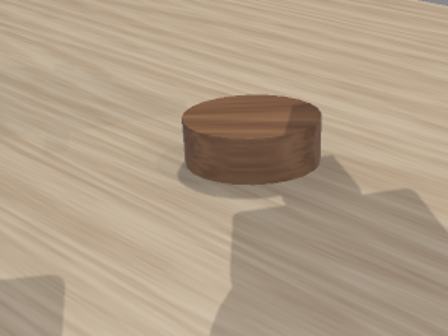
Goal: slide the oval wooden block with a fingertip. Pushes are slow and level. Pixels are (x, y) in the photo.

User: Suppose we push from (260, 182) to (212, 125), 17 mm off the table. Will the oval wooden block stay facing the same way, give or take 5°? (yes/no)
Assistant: no
